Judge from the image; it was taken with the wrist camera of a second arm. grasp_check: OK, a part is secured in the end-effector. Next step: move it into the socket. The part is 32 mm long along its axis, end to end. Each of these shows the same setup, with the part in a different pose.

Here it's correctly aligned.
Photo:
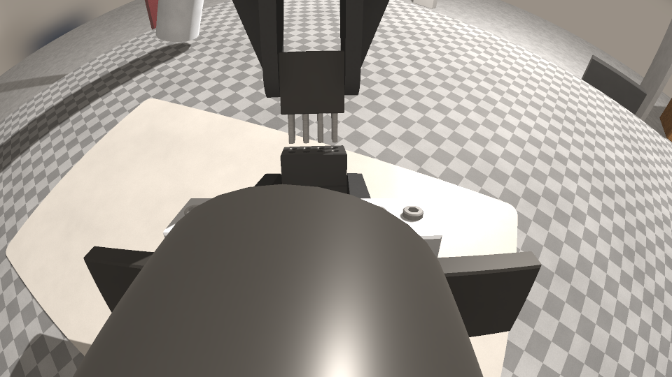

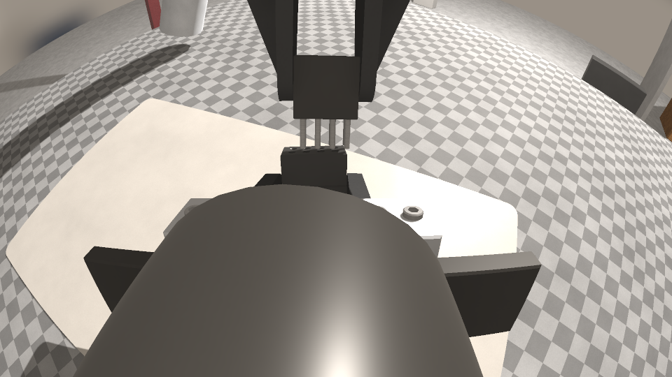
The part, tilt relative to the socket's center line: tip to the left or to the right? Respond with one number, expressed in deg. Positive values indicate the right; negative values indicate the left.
-2
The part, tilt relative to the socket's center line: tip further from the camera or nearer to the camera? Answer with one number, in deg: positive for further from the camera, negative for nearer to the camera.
0
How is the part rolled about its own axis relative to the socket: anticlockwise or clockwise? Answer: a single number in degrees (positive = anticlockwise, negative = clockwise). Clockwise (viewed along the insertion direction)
0
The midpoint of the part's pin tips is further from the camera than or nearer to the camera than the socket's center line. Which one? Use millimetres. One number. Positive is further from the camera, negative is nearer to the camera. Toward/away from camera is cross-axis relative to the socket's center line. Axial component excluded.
-1.7
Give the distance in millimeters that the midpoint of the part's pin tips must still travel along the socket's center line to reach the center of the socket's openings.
1.6 mm

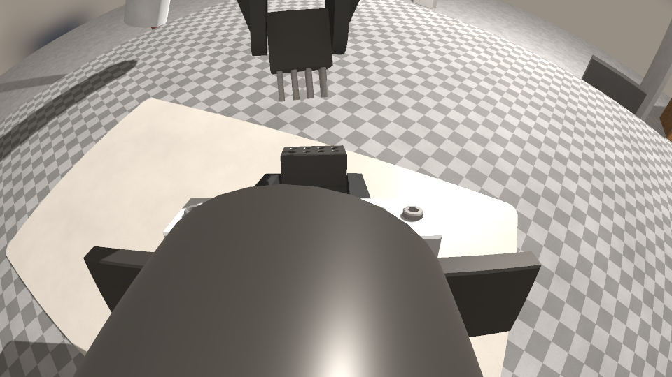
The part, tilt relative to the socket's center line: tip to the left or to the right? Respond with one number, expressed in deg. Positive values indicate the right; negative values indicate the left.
4
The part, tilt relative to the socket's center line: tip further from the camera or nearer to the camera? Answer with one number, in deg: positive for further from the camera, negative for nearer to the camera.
-5
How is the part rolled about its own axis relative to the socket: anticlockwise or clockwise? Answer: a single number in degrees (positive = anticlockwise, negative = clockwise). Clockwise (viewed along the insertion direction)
7
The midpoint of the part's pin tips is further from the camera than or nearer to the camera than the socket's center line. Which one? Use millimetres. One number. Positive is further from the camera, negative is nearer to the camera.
2.3
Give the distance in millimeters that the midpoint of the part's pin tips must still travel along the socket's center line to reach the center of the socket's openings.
18.4 mm

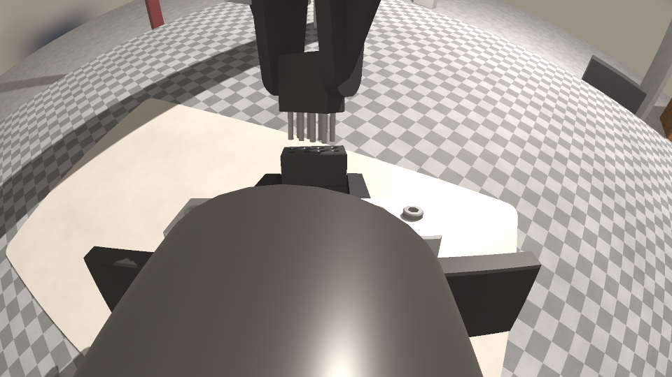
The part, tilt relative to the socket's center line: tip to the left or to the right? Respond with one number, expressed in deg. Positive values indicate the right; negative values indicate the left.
-1
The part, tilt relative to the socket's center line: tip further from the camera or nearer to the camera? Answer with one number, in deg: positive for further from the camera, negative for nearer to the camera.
-3
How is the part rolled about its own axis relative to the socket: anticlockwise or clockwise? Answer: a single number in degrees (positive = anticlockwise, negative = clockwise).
-36
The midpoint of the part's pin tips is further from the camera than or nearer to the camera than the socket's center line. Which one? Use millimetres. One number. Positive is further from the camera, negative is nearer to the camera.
2.4
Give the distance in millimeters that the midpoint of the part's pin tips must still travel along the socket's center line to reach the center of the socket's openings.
3.0 mm

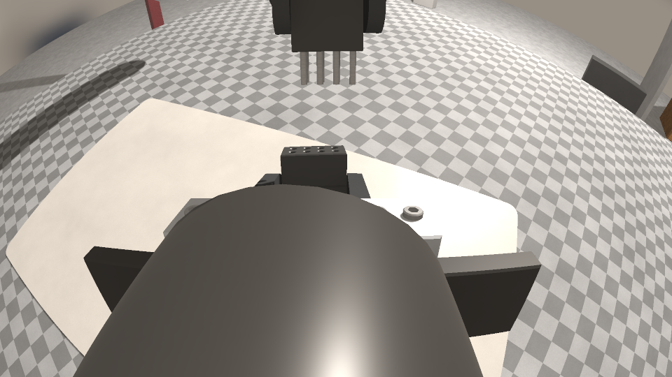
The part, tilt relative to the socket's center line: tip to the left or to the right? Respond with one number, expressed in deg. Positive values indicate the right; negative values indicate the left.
0
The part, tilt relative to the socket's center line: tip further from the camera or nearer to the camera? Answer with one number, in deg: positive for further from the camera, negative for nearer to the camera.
6
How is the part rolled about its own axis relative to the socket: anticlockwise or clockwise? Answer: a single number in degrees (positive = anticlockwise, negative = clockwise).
-7
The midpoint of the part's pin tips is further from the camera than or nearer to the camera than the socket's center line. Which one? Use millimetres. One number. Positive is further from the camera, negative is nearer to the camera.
-8.3
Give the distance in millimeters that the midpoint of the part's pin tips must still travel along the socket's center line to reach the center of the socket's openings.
24.2 mm

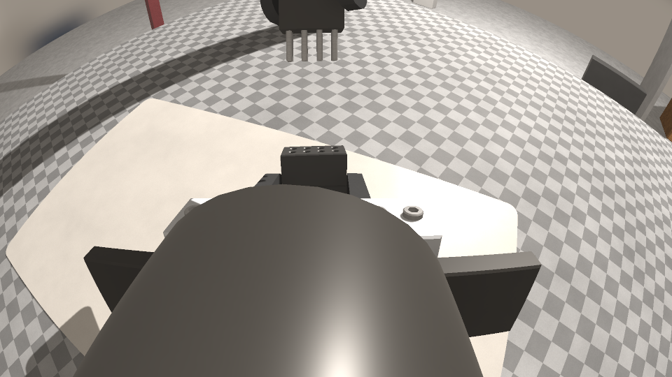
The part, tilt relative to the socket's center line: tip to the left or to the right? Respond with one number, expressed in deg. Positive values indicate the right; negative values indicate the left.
0
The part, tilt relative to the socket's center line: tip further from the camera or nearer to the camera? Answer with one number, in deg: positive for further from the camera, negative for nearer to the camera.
0
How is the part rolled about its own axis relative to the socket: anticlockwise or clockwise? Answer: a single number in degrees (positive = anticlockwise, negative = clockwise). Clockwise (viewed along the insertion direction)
0
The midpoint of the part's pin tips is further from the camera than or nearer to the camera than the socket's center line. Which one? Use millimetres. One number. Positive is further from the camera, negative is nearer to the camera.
0.0
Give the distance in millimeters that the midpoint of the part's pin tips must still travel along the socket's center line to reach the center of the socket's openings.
32.0 mm

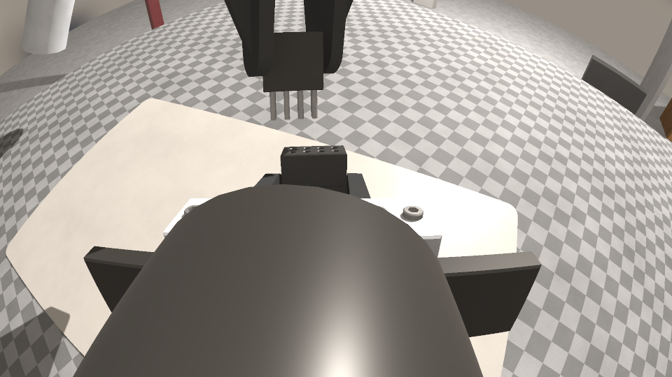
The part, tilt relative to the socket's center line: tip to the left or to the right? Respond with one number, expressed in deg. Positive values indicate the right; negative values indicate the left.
0
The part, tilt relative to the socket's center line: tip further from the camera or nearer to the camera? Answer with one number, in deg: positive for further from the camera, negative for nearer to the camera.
0
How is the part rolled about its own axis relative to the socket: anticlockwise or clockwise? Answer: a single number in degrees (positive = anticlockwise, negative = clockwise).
5
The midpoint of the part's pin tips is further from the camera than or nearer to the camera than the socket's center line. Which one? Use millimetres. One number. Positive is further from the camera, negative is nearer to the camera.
7.0
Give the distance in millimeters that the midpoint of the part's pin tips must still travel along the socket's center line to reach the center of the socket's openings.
10.9 mm

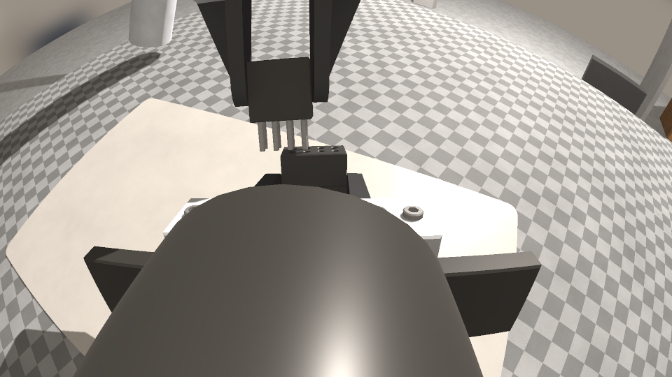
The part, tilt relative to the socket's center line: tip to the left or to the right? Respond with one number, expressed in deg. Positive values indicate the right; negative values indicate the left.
1
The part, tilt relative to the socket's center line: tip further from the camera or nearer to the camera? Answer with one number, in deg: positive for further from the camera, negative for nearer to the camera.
-3
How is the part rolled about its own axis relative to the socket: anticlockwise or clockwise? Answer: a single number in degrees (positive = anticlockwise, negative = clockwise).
-2
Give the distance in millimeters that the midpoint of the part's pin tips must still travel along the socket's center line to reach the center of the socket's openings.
0.8 mm
